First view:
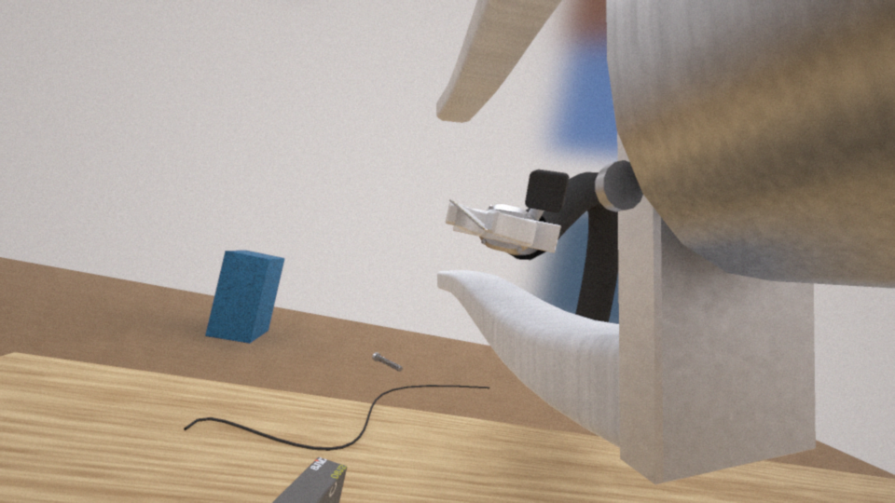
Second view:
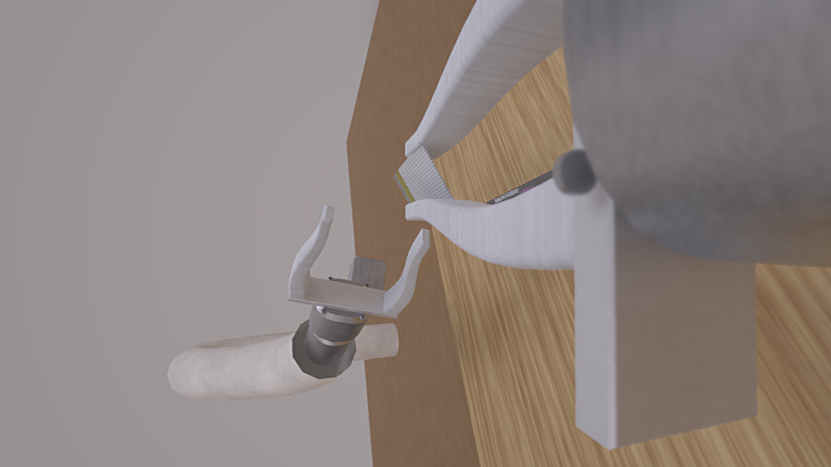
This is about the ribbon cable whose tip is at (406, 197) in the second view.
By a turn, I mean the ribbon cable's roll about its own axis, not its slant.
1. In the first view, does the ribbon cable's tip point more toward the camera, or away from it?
toward

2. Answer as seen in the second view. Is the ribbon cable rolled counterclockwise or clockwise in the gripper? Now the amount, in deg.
counterclockwise, 28.7 deg

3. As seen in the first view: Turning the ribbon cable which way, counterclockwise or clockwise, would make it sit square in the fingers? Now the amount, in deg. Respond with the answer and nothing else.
counterclockwise, 28.7 deg
